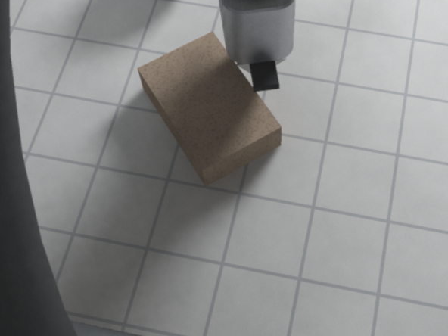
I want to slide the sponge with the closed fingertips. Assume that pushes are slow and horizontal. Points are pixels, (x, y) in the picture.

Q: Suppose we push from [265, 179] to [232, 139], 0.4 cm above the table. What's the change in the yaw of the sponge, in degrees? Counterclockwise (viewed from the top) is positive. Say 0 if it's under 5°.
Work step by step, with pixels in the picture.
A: In the picture, it goes mostly up.
The center of mass is at [209, 106]. Projected to the push's height, it's at [210, 113].
The push's line passes through the center of mass.
Pushing up, through the center of mass, slides it with almost no turn.
Answer: 0
